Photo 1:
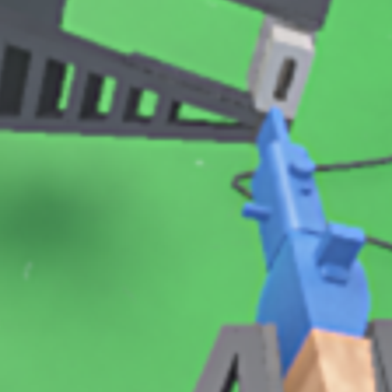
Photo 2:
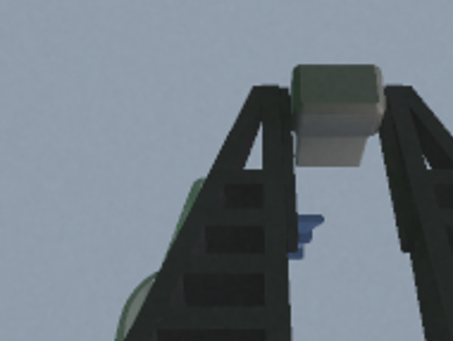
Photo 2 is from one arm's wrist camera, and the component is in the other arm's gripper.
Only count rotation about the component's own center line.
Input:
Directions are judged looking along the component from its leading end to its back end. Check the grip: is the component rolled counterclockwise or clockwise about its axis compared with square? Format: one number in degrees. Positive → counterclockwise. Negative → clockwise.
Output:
20

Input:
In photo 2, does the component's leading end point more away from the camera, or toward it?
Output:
toward
